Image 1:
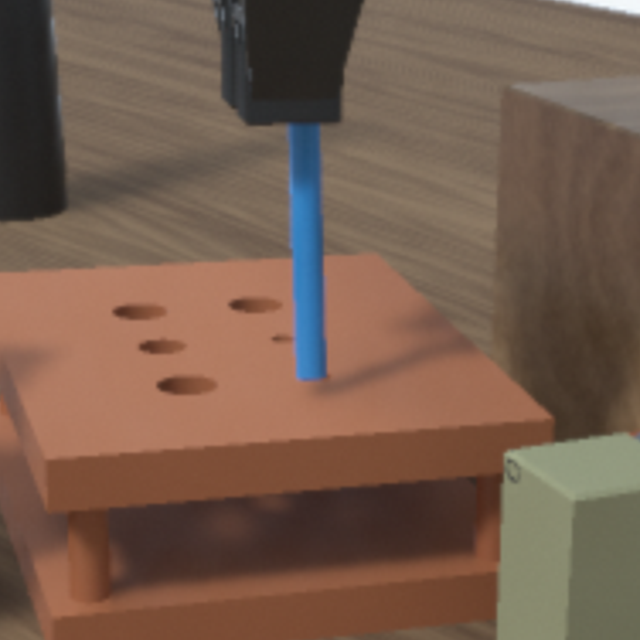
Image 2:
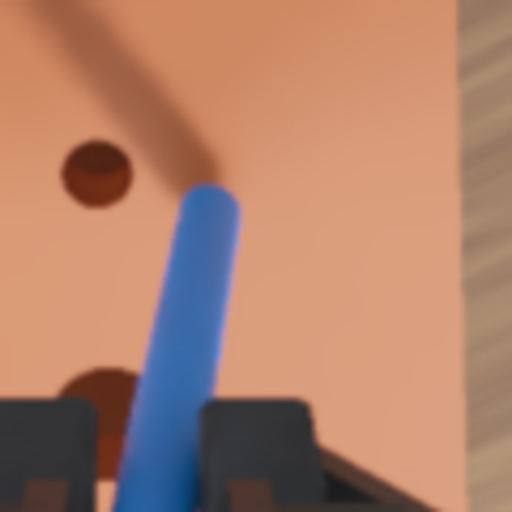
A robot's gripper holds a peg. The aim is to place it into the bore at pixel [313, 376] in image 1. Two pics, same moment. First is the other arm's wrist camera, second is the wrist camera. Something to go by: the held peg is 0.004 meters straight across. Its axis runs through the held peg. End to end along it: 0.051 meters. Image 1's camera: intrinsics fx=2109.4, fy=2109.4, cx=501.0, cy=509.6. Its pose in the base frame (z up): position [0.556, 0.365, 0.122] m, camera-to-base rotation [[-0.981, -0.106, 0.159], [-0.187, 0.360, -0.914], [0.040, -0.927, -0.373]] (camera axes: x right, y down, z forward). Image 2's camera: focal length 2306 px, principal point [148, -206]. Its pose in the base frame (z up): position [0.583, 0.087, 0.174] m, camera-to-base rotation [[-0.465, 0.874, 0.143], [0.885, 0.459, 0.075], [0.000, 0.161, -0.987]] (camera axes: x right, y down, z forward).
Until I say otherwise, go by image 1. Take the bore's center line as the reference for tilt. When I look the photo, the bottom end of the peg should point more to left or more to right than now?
left
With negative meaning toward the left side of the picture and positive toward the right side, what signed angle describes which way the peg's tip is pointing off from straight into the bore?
+2.0°
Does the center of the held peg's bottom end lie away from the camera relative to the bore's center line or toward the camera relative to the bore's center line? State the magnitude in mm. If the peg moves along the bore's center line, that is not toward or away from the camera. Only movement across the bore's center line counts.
toward, 7 mm
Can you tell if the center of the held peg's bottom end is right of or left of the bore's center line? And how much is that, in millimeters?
0 mm
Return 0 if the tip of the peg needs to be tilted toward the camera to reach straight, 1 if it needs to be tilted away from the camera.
1
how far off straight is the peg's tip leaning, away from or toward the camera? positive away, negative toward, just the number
-5.1°
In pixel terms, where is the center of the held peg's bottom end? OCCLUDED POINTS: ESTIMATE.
[311, 376]
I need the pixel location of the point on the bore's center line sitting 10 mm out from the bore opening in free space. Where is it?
[313, 304]
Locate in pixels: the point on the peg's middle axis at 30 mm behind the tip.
[304, 143]
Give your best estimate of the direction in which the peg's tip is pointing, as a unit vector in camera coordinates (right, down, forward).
[0.00, 0.96, 0.29]
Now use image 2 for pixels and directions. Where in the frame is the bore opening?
[97, 174]
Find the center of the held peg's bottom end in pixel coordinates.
[210, 214]
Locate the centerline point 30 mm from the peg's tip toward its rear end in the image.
[169, 426]
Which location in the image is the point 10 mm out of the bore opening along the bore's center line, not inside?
[93, 228]
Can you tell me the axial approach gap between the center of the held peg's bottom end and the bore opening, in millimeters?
2 mm
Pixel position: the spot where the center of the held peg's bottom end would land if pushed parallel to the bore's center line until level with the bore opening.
[209, 201]
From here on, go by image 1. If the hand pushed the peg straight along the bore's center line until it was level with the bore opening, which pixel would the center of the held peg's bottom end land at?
[311, 394]
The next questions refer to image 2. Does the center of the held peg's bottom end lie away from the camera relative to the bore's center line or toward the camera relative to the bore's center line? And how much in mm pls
away, 2 mm
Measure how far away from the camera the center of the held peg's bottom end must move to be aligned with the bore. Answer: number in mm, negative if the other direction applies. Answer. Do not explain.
-2
